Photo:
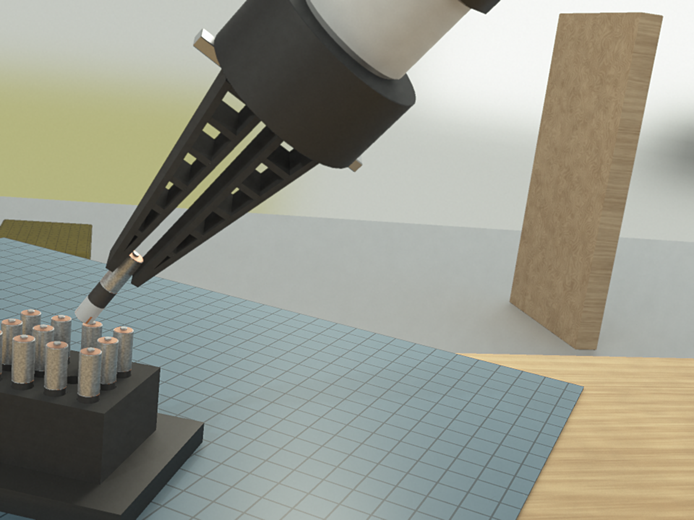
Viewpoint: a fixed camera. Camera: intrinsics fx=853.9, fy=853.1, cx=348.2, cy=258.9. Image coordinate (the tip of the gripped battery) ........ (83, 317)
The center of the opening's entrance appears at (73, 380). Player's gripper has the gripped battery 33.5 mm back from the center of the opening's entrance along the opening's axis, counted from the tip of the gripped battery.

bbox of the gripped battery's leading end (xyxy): [74, 310, 91, 324]
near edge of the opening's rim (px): (73, 384)
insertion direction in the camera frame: [-0.12, 0.96, 0.24]
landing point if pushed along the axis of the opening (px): (80, 378)
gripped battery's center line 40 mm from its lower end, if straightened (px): (86, 241)
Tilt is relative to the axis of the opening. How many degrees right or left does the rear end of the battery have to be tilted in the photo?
31.8° left.
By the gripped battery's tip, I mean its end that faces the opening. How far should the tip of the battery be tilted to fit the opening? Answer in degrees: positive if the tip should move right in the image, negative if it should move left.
+31.8°
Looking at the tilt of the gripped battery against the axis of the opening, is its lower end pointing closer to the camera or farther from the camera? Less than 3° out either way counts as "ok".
farther
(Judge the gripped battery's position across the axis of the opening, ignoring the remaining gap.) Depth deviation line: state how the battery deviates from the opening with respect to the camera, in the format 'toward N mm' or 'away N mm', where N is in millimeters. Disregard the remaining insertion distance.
away 2.0 mm
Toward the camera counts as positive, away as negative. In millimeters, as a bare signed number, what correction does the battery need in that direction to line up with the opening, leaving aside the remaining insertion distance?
2.0
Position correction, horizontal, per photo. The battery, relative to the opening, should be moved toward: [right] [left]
Left
